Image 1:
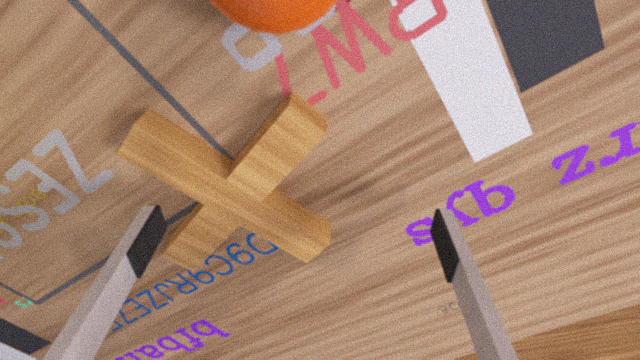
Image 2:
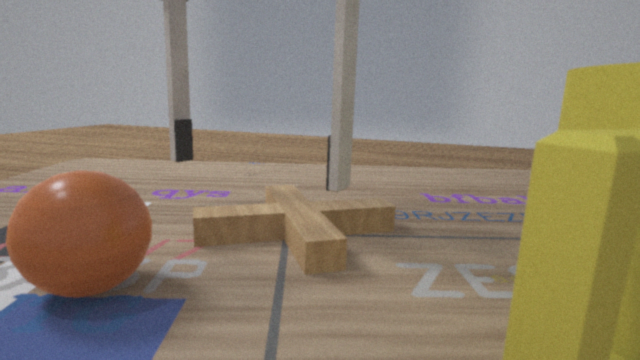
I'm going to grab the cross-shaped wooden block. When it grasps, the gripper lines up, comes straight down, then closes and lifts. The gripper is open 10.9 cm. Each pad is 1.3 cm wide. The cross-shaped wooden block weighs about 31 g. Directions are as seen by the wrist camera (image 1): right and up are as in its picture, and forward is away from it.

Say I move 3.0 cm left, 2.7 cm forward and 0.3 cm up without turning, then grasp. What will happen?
It's held firmly, and lifts cleanly.

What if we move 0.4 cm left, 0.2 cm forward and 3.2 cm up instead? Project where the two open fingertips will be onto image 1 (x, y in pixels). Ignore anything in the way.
[156, 137] and [420, 140]

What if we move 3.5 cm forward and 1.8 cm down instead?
[194, 245] and [409, 248]

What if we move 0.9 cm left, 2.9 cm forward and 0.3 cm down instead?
[172, 217] and [395, 219]

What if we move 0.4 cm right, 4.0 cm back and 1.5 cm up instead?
[119, 179] and [491, 184]

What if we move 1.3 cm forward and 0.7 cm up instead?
[176, 198] and [422, 201]
